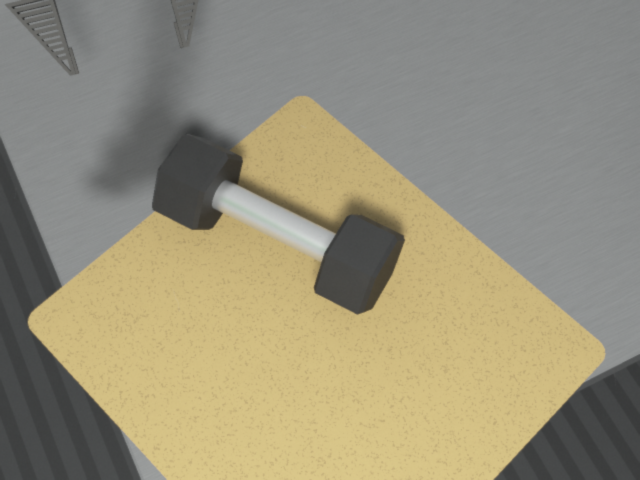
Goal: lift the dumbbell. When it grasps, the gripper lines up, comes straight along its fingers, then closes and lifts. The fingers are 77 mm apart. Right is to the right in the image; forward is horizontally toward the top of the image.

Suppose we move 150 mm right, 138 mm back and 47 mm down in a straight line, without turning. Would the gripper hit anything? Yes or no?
Yes
